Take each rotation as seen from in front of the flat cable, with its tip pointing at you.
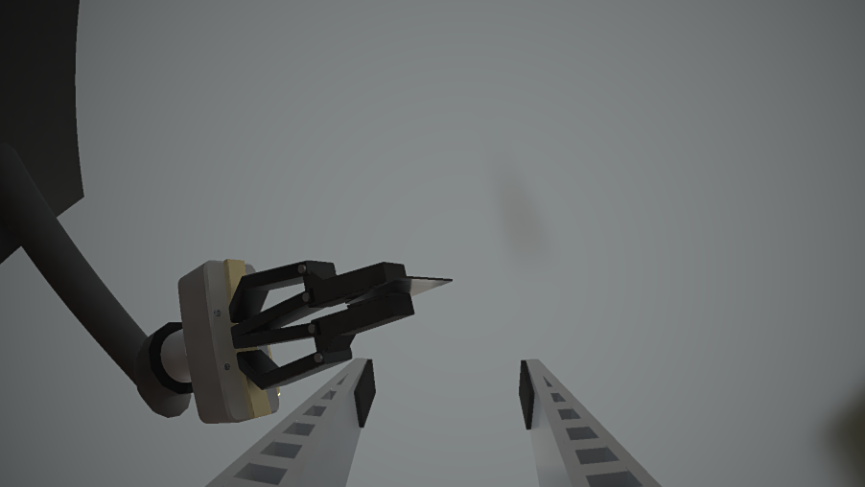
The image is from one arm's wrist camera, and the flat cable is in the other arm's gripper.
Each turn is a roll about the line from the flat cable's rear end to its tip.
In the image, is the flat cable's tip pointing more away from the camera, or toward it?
Toward

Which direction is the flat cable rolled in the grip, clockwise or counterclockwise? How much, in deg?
Clockwise, 8.3°

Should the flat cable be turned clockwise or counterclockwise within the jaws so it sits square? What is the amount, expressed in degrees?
Counterclockwise, 8.3°
